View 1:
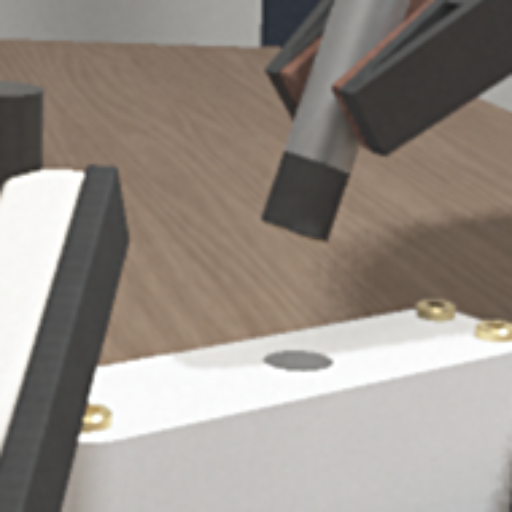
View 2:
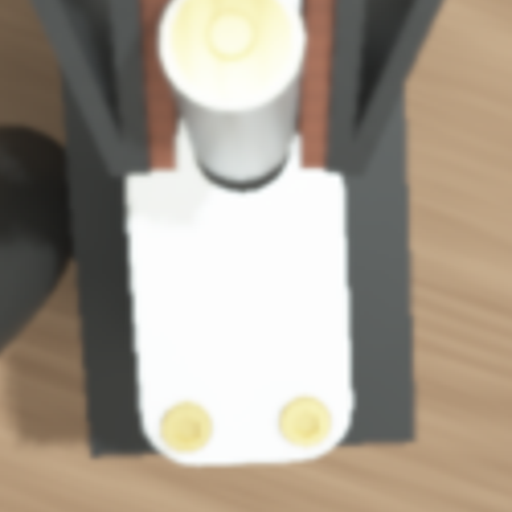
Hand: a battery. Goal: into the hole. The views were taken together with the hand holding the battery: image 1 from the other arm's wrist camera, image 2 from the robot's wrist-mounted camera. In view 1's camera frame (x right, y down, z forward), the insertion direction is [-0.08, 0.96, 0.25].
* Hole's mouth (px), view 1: (298,361)
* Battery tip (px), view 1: (293,232)
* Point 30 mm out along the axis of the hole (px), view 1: (308,169)
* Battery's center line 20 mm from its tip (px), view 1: (336,105)
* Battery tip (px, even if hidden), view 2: (242,146)
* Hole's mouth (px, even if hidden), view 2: (232,87)
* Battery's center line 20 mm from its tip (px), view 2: (238,106)
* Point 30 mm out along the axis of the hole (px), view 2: (228,129)
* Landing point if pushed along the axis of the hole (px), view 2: (243,114)
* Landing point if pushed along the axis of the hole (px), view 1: (286,366)

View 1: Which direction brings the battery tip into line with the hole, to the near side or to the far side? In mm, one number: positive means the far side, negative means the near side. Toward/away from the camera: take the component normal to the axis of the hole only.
3.0

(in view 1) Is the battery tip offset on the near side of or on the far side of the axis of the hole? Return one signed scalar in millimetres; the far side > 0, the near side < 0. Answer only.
-3.0

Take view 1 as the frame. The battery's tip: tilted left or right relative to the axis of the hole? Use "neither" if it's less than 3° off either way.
Left

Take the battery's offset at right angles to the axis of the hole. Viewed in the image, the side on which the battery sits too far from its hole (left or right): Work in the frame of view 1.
Left

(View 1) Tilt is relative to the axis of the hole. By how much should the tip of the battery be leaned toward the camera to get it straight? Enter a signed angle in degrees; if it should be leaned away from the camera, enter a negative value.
-13.1°
